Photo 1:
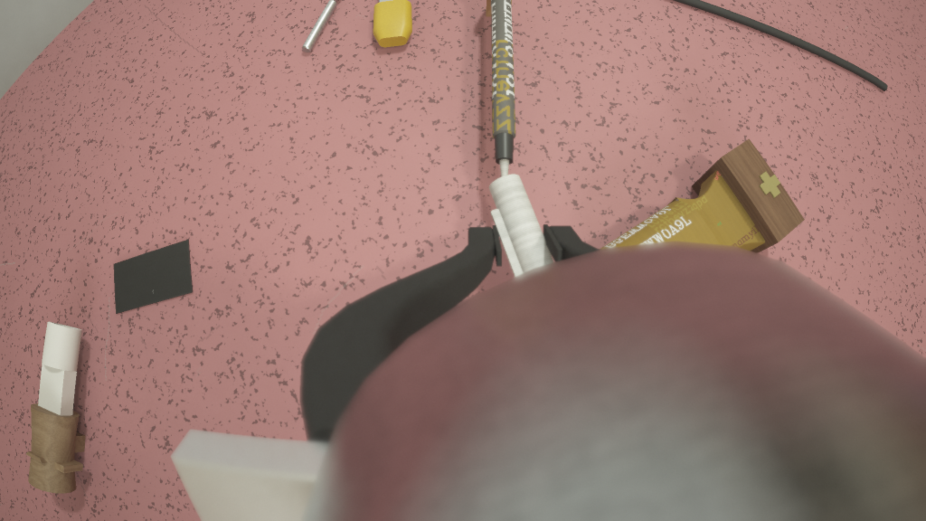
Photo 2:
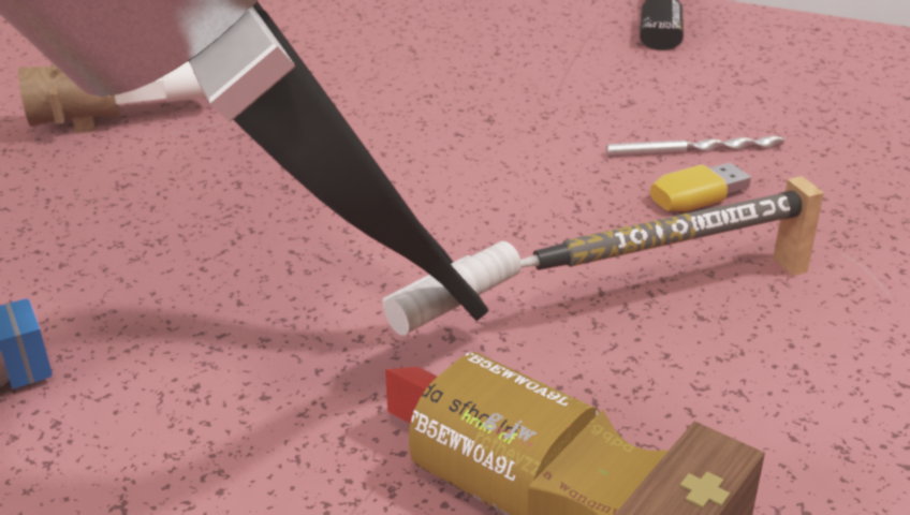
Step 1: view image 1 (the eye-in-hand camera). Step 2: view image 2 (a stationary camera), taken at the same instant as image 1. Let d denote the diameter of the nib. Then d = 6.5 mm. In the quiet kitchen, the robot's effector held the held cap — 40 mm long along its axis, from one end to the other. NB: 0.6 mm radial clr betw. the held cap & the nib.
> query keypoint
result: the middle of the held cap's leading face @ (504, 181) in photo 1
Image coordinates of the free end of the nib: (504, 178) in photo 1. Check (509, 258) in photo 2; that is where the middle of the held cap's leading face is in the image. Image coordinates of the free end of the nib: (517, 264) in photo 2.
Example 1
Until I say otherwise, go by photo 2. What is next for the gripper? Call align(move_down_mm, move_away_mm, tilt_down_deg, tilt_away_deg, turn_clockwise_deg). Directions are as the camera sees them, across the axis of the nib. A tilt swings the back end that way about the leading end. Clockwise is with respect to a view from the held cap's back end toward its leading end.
align(2.2, 1.2, -13, 16, 0)
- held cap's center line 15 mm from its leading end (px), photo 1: (520, 224)
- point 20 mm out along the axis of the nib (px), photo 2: (450, 279)
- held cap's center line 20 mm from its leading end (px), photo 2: (454, 286)
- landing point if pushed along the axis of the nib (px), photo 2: (516, 256)
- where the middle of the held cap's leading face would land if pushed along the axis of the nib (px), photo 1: (503, 174)

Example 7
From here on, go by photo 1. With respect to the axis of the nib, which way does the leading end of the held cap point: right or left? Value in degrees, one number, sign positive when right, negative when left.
-20
